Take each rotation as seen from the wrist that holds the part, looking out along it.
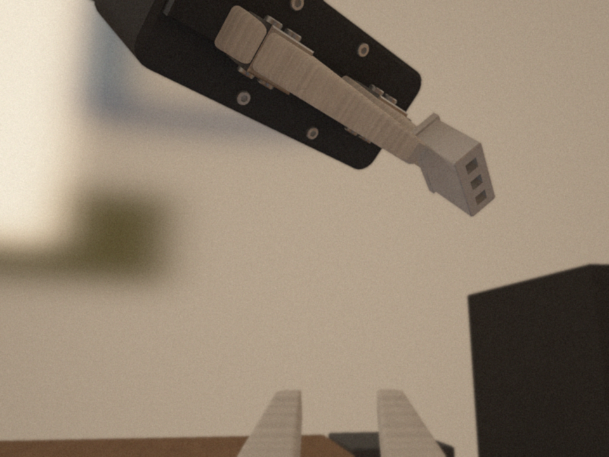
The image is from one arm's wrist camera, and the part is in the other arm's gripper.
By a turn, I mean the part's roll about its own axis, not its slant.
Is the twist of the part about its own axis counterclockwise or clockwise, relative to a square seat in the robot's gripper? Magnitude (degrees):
Counterclockwise, 26 degrees
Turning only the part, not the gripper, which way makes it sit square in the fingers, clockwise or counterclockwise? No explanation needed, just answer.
Clockwise
